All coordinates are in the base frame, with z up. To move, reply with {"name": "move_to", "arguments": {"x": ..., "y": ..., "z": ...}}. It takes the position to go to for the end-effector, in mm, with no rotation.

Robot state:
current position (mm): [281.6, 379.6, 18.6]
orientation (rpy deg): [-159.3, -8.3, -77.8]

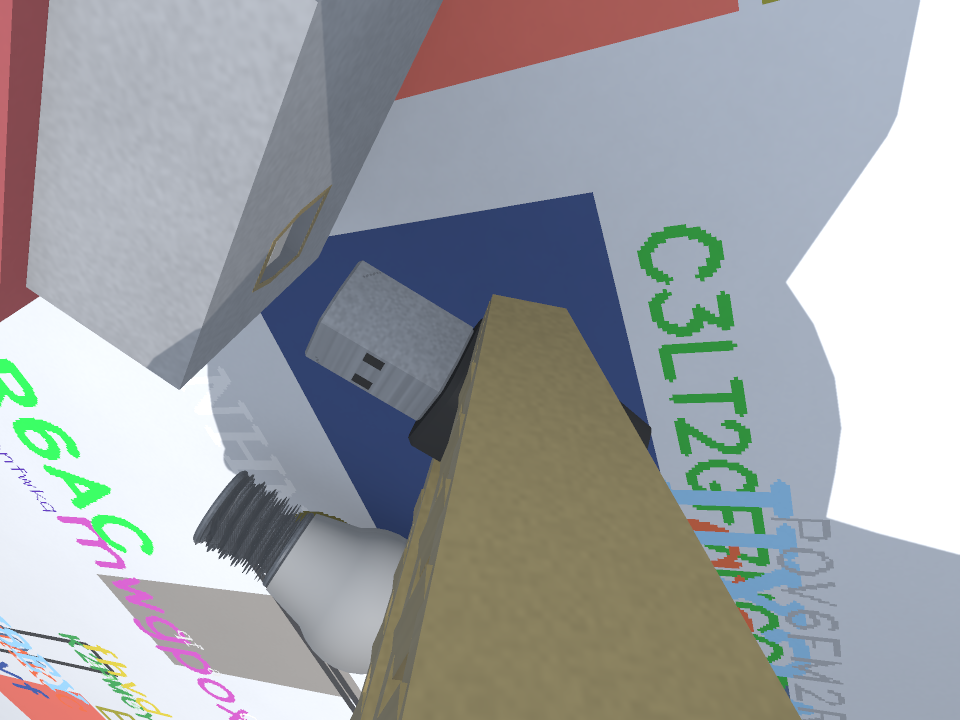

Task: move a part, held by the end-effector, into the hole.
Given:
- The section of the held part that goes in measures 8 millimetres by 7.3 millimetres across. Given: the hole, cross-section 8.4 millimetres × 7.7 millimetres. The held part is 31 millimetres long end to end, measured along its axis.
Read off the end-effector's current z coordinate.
18.6

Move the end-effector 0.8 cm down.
{"name": "move_to", "arguments": {"x": 281.6, "y": 379.6, "z": 10.6}}
